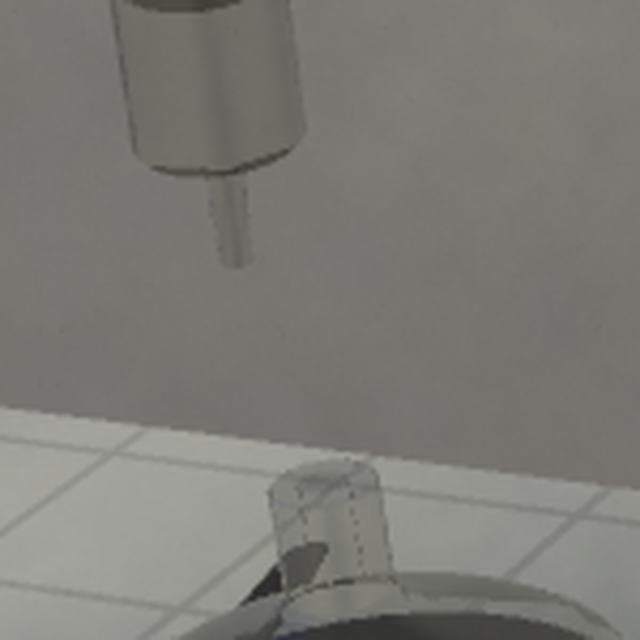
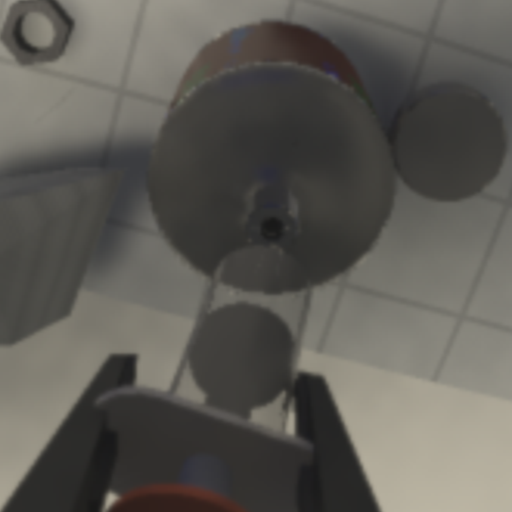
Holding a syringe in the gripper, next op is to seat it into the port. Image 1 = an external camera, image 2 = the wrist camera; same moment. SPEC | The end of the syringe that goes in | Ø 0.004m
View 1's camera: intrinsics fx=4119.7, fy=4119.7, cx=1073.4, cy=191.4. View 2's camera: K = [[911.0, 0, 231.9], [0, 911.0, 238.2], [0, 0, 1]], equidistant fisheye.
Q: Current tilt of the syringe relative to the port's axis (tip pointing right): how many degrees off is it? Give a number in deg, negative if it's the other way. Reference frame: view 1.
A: -1.2

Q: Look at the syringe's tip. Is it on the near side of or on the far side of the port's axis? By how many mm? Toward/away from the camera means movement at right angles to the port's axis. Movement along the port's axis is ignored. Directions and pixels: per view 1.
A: Far side, 1.9 mm

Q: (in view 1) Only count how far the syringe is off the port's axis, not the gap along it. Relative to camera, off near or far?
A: Far

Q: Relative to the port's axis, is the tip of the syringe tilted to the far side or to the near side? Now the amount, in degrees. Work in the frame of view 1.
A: Far side, 8.7 deg

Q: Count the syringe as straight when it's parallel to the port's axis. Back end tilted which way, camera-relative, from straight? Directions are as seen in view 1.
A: Toward the camera.
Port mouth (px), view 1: (322, 481)
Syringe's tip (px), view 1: (236, 260)
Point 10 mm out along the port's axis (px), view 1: (308, 393)
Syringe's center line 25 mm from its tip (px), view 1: (205, 40)
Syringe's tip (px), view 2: (272, 252)
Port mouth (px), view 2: (272, 229)
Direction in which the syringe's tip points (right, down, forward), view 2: [0.17, -0.44, 0.88]
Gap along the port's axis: 24.8 mm
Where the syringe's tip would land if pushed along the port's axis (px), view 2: (272, 206)
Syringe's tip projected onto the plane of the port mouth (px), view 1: (273, 482)

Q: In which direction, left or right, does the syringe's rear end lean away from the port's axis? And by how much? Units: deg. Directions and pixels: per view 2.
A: Left, 7.7 deg

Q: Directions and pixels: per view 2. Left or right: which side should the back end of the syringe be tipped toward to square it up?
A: Right
